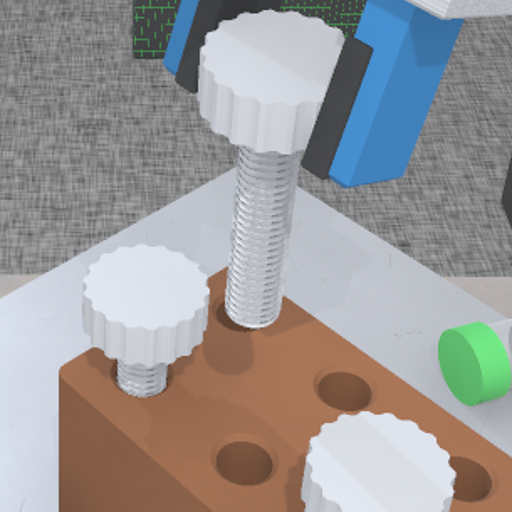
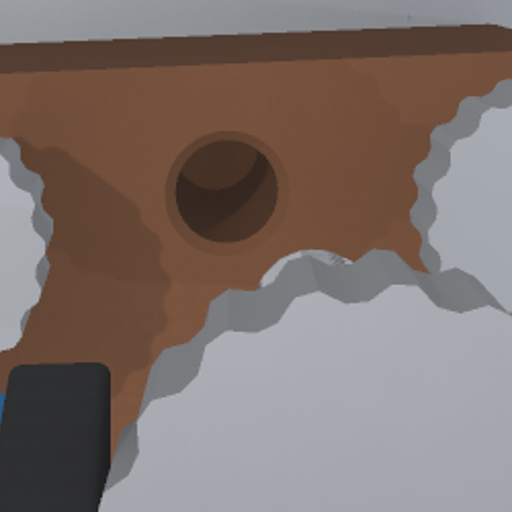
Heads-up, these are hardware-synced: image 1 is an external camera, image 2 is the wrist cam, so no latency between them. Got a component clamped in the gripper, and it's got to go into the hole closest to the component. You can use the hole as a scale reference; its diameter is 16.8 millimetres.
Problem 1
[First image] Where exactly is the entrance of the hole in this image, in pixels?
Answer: (244, 458)
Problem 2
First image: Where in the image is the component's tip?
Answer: (252, 308)
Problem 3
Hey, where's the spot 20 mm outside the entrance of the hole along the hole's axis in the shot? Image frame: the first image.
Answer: (250, 412)
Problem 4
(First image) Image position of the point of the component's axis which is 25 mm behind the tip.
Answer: (259, 245)
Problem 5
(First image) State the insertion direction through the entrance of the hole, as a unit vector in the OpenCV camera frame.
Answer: [0.00, 0.82, 0.57]
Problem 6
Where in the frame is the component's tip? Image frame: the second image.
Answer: (312, 309)
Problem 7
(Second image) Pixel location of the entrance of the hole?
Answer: (227, 193)
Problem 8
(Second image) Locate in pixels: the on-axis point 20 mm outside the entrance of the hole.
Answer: (233, 217)
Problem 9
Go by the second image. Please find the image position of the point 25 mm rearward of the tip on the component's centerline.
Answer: (324, 354)
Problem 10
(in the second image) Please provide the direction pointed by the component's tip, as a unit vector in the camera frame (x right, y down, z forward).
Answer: [-0.06, 0.09, 0.99]
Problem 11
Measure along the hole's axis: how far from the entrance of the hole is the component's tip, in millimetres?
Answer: 50.7 mm
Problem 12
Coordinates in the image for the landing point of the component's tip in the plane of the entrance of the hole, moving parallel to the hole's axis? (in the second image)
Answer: (280, 229)
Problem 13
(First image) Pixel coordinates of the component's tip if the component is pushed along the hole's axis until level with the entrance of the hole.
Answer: (239, 431)
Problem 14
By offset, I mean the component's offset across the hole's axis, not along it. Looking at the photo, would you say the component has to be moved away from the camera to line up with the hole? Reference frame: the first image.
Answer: No
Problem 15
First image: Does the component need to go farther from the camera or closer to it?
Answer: Closer to the camera, by 10.3 mm.
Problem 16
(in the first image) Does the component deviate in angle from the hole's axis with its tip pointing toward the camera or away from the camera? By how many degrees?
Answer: Away, 4.5°
